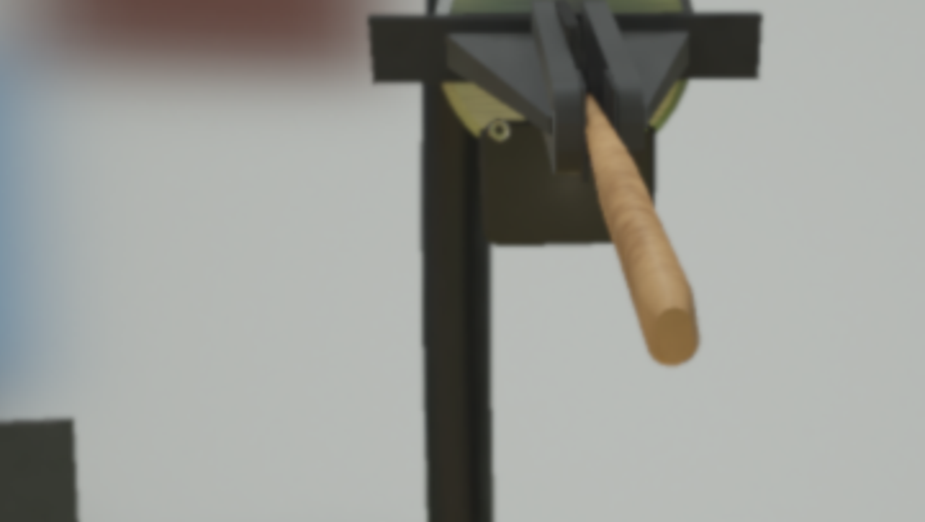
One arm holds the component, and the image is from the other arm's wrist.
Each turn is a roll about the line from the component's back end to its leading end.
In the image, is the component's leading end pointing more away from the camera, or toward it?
Toward
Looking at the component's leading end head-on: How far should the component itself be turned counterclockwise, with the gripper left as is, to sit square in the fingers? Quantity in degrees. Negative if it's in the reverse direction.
-10
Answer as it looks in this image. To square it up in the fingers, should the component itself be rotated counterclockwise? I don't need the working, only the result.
No
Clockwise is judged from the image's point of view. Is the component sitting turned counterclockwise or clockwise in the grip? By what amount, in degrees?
10° counterclockwise
